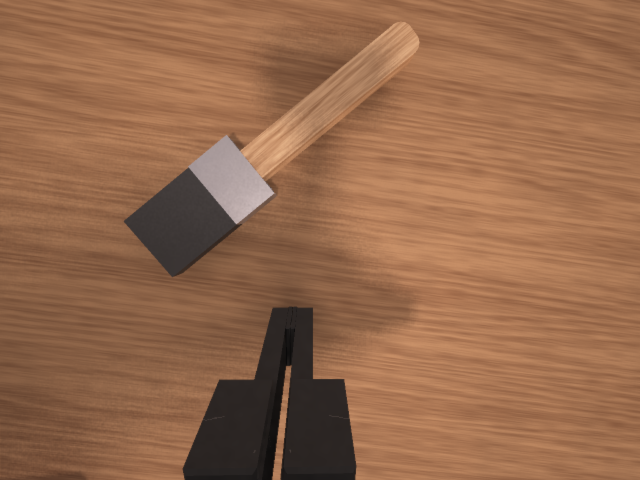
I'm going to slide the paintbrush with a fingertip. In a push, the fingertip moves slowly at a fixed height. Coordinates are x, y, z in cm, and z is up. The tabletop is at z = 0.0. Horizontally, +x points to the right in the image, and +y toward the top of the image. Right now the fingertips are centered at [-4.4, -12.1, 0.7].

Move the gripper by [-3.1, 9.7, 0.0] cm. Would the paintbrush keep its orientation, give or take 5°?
No

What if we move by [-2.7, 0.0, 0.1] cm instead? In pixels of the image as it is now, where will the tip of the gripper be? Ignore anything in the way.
[244, 325]

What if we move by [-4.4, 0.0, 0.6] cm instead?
[211, 329]

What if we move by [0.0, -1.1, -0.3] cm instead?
[293, 340]
